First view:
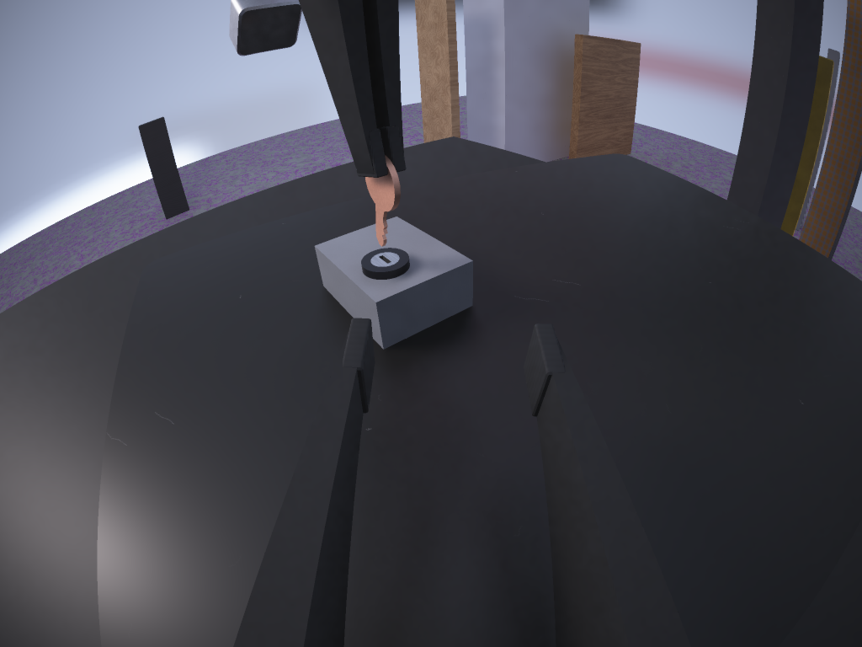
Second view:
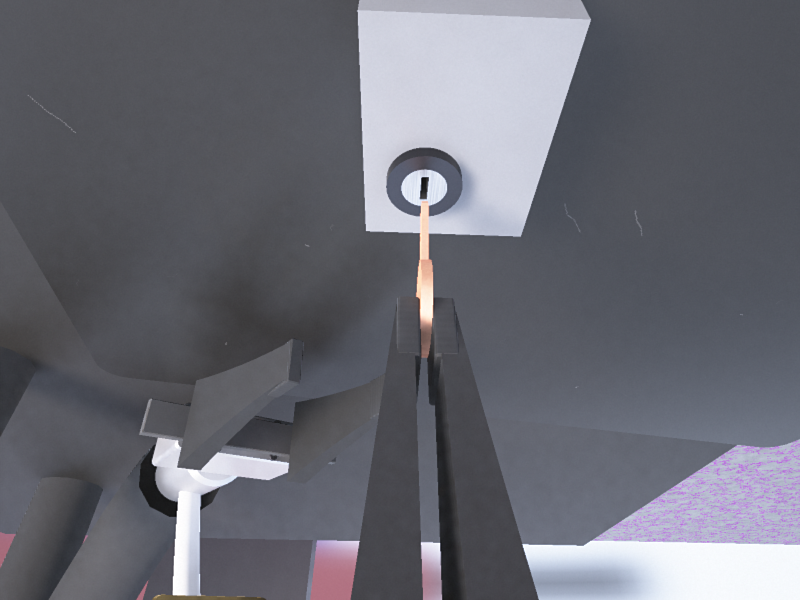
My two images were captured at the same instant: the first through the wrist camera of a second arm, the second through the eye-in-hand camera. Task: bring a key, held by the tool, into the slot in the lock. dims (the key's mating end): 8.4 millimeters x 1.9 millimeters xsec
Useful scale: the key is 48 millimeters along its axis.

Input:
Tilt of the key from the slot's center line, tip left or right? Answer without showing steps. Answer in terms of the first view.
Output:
left
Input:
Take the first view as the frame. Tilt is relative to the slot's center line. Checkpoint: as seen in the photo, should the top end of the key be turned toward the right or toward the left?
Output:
left
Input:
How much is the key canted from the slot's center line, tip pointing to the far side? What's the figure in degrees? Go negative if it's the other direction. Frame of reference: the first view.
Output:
+11
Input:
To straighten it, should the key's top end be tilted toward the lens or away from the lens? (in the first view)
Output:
Away from the lens, 11 degrees.
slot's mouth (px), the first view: [385, 259]
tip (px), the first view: [382, 244]
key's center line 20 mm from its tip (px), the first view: [381, 210]
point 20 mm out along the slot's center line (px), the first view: [380, 223]
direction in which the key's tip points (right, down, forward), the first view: [-0.06, 0.66, 0.75]
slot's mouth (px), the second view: [424, 188]
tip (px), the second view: [424, 203]
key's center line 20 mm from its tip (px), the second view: [423, 260]
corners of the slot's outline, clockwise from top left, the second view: [421, 176], [429, 177], [427, 199], [419, 199]
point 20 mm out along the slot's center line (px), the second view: [425, 233]
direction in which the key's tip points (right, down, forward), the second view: [0.03, -0.90, 0.43]
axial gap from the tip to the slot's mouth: 8.0 mm
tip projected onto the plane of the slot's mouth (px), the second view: [424, 186]
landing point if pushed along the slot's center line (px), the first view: [384, 258]
